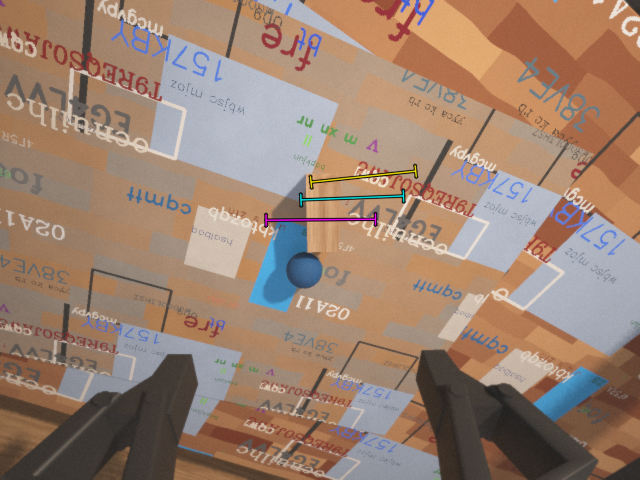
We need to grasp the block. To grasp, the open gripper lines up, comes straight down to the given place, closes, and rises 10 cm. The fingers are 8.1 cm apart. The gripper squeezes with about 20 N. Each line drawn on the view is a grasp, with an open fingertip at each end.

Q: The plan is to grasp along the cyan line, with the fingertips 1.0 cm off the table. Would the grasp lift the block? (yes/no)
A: yes
